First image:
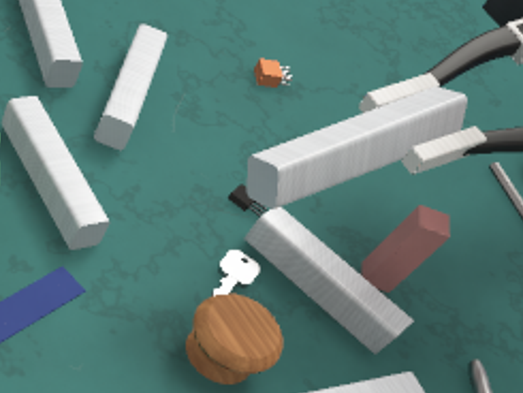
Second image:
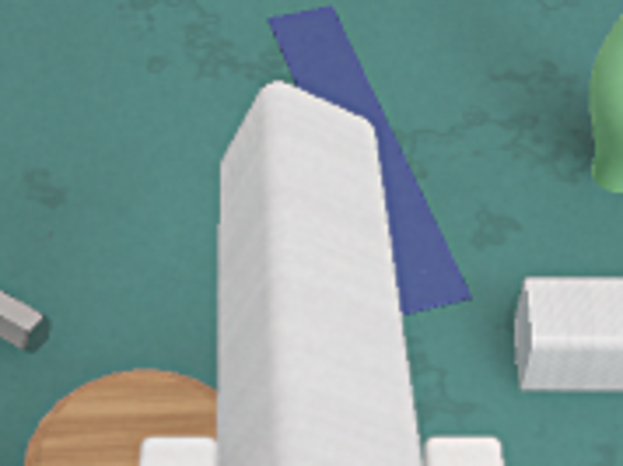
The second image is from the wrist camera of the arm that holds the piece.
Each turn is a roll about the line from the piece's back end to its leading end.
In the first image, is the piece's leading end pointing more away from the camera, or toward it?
Toward
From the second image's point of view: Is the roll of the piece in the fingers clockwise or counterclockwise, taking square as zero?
Clockwise
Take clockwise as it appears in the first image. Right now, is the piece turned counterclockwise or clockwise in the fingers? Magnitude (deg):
28 degrees counterclockwise
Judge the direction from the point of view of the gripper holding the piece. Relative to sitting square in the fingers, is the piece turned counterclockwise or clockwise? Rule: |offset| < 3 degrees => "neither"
Clockwise
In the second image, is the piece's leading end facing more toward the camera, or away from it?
Away
